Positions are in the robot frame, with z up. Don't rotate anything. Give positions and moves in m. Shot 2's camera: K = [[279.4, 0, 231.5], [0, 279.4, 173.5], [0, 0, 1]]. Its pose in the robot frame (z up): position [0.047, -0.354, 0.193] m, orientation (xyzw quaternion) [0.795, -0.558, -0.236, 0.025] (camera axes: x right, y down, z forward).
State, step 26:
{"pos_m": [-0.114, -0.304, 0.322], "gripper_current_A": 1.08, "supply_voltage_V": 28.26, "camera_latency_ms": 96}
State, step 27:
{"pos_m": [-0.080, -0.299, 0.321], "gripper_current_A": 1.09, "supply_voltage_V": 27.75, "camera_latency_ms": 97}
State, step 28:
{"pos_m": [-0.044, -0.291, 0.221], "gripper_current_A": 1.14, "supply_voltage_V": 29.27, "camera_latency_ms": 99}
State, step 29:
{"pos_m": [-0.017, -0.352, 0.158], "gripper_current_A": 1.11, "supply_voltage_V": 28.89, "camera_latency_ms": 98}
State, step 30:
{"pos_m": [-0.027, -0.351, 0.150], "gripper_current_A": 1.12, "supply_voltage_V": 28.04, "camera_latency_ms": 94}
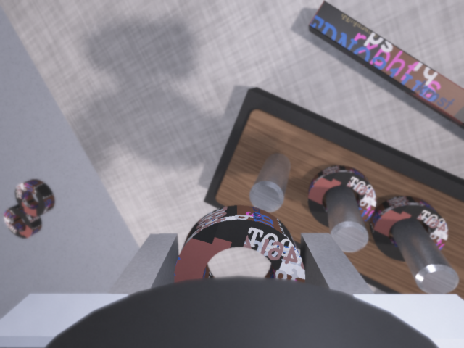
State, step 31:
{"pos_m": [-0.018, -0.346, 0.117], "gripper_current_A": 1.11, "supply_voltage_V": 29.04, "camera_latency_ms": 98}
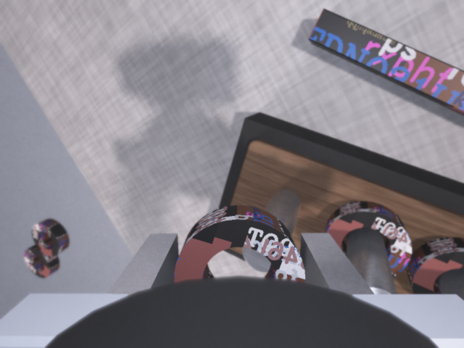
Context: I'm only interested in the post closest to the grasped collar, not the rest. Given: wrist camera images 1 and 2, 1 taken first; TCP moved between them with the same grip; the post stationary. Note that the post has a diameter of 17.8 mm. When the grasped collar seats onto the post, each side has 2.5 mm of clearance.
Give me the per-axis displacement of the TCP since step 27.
[0.062, -0.047, -0.204]
